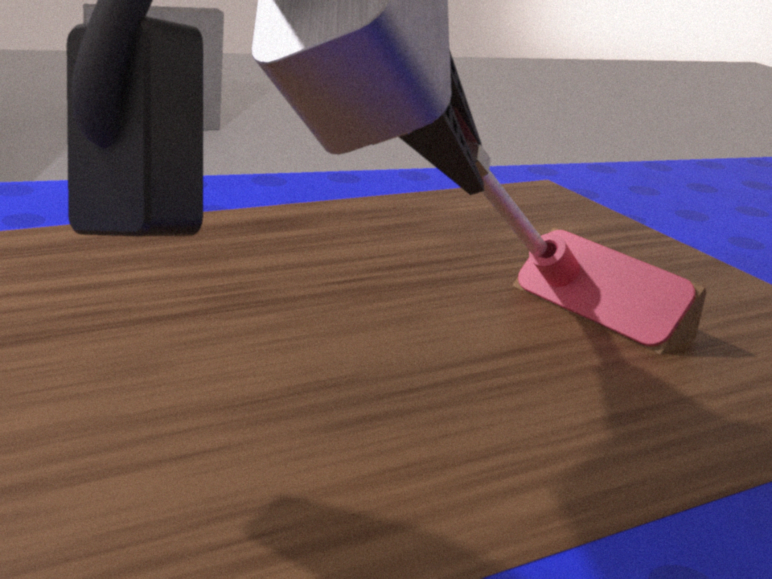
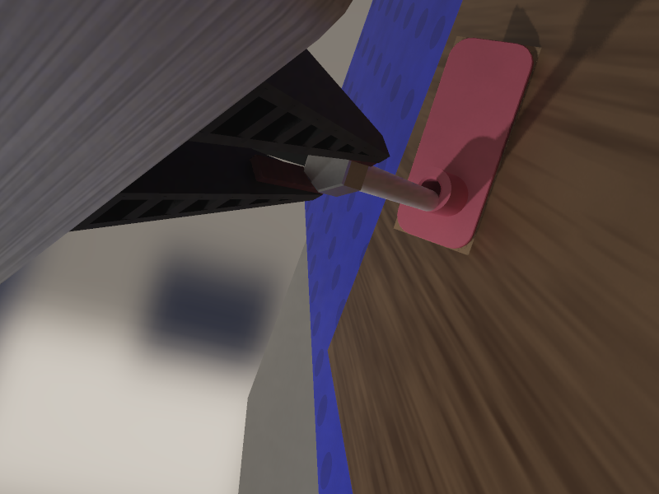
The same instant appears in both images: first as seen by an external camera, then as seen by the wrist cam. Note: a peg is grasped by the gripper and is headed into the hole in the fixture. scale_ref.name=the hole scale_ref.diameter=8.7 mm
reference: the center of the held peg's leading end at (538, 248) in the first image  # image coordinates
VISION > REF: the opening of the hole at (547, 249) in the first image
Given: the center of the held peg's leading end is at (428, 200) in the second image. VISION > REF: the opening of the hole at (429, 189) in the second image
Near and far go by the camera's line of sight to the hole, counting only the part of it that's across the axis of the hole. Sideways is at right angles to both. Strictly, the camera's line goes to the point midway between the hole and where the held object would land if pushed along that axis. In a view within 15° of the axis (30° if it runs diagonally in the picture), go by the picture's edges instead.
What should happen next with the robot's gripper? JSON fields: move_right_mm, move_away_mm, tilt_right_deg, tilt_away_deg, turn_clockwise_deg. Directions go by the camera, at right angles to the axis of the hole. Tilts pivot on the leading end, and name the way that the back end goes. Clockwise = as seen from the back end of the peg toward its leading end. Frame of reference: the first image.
{"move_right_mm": 3.0, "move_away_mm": -3.2, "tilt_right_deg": 2, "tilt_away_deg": 3, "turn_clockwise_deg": 0}
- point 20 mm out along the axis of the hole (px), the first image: (531, 226)
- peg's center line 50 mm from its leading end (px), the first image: (495, 193)
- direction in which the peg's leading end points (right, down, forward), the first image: [0.48, 0.44, 0.76]
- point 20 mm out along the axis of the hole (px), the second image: (408, 182)
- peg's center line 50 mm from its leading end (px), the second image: (375, 181)
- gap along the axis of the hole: 0 mm
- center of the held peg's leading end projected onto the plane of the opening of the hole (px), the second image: (428, 200)
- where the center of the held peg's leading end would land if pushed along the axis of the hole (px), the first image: (538, 248)
